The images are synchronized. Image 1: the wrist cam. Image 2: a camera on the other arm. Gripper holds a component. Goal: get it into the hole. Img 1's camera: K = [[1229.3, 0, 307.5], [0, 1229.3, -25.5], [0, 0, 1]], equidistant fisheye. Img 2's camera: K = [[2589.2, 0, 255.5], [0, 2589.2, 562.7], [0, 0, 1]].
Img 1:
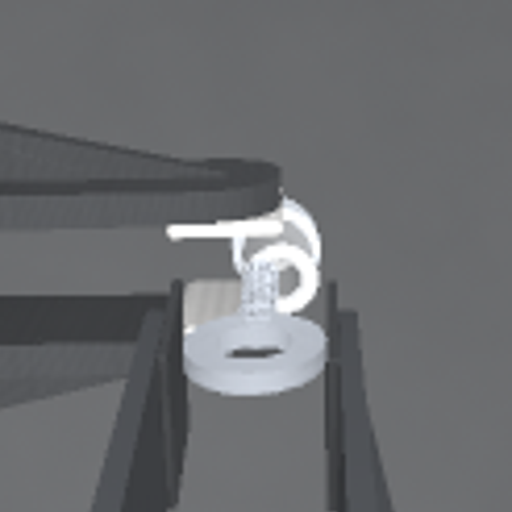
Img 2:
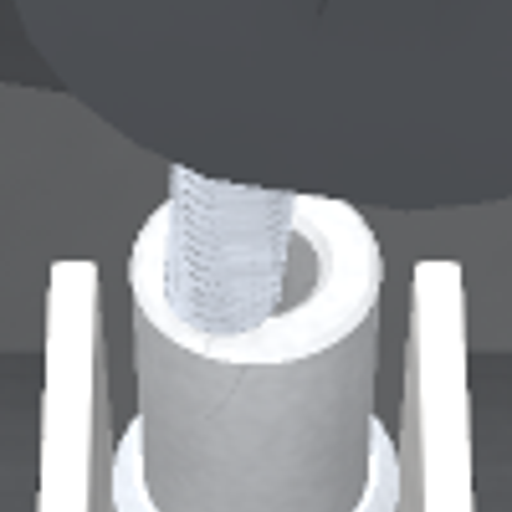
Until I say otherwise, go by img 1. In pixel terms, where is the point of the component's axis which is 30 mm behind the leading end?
(252, 368)
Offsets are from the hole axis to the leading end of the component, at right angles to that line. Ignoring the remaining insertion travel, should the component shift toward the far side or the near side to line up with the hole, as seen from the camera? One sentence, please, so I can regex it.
It should shift toward the far side.
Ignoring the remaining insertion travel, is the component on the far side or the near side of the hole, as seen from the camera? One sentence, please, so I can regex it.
It is on the near side.
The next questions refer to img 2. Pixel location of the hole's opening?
(256, 260)
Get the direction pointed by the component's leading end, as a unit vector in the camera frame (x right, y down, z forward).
[-0.08, 0.50, 0.86]
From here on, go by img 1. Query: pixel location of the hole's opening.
(281, 280)
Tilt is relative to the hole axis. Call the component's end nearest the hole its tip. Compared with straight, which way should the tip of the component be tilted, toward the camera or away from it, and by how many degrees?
Away from the camera, 4°
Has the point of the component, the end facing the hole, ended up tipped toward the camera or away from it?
Toward the camera
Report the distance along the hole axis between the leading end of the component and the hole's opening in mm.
1 mm
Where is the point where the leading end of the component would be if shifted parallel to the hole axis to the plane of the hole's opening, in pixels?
(261, 272)
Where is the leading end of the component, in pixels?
(261, 275)
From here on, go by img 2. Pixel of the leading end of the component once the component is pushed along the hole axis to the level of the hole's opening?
(221, 310)
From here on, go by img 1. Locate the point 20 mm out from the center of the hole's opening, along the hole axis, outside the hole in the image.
(289, 327)
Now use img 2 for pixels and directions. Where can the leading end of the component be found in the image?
(221, 289)
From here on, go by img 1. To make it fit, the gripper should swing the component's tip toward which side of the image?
Left
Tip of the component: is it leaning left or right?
Right.
